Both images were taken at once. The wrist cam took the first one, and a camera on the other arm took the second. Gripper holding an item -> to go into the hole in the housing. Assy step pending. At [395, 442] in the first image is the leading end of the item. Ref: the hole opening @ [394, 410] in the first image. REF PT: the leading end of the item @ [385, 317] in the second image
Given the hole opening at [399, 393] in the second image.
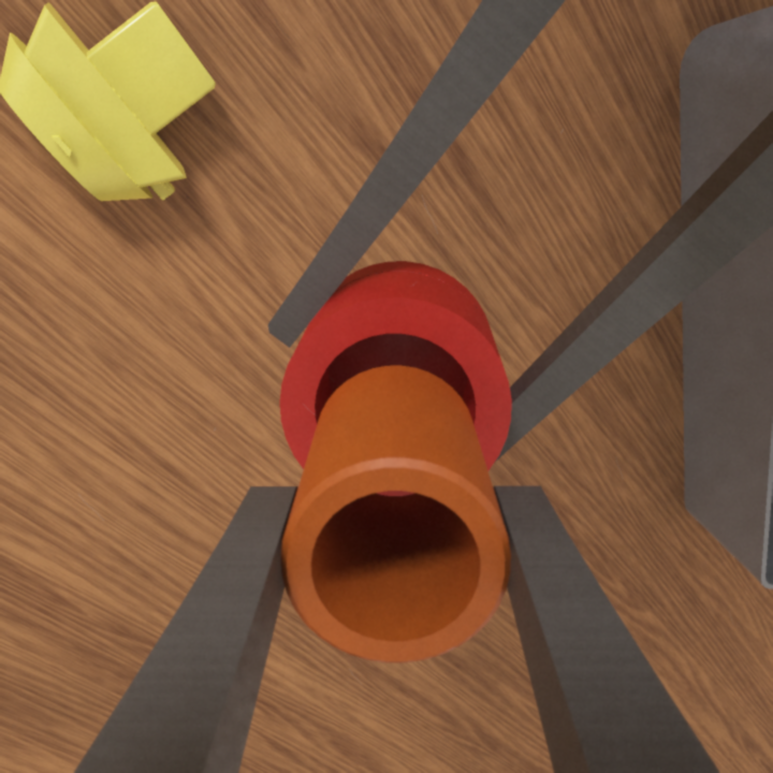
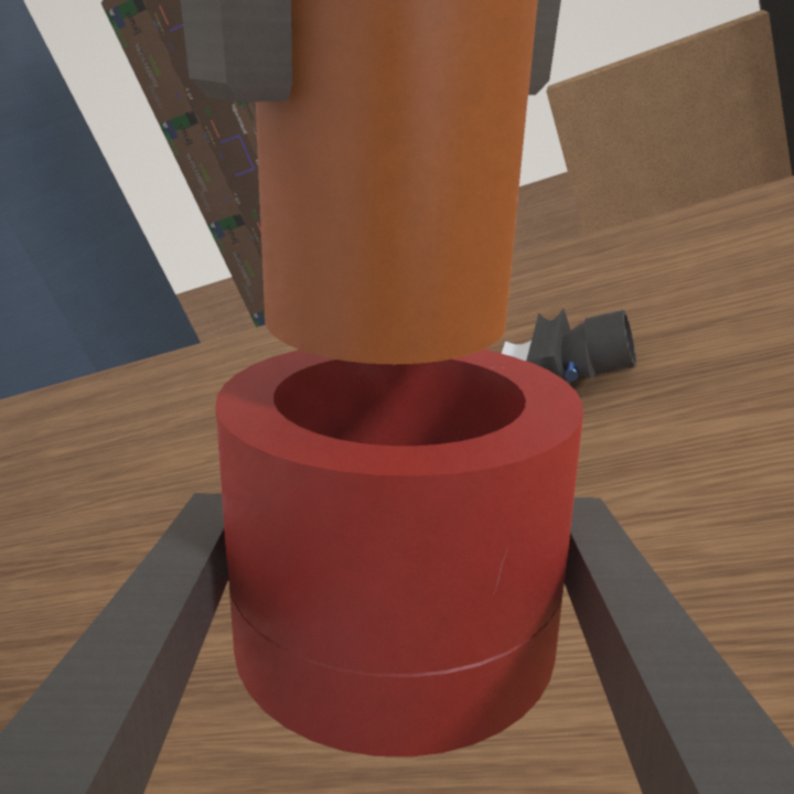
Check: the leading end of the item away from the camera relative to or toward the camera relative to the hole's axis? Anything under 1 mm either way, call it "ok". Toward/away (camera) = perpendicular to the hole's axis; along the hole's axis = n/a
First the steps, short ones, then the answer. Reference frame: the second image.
The second image: tip at [385, 317], hole at [399, 393]
The first image: tip at [395, 442], hole at [394, 410]
Let g be the gap along the axis, d the offset away from the second image's camera, and s the offset to the right in the second image
s ≈ -1.9 mm
In the second image it looks 9.4 mm out along the axis: 0.93 g + 0.36 d = 9.4
In the first image it looks 5.9 mm out along the axis: 0.37 g + 0.77 d - 0.52 s = 5.9
Solving: g = 9.4 mm, d = 1.9 mm
Final answer: Away
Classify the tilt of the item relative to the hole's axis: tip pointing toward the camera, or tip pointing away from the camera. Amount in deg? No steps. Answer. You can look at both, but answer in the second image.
Away, 4°
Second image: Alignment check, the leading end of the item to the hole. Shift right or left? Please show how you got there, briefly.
Tip at [385, 317], hole at [399, 393]
Gap along the axis ≈ 9.3 mm
Pushed straight in, it lands at [385, 387]
Its miss has a component of 14.7 px left
Scale that way ≈ 7.78 px/mm
Offset = 14.7 / 7.78 = 1.9 mm
Final answer: Right
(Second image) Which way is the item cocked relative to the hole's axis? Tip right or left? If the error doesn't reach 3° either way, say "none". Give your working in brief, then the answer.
Tip at [385, 317]
30 mm back along its center line: [392, 55]
If it were straight, that would be at [388, 55]
The difference has a component of 4.3 px right
At about 9.12 px/mm, that's 4.3 / 9.12 = 0.5 mm
Its tail end leans asin(0.5 / 30) = 1° that way, so its tip points left
Final answer: none
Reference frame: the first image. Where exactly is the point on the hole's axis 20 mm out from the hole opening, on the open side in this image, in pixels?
[391, 454]
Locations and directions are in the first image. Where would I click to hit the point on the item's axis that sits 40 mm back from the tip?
[395, 548]
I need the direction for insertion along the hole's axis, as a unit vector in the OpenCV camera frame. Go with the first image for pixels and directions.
[0.04, -0.34, 0.94]
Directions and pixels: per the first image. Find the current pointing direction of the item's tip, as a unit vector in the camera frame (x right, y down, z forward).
[0.01, -0.28, 0.96]
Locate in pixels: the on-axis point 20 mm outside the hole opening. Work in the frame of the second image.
[402, 234]
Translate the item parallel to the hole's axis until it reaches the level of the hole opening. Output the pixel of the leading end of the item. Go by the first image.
[396, 423]
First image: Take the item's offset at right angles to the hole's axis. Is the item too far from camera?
Yes
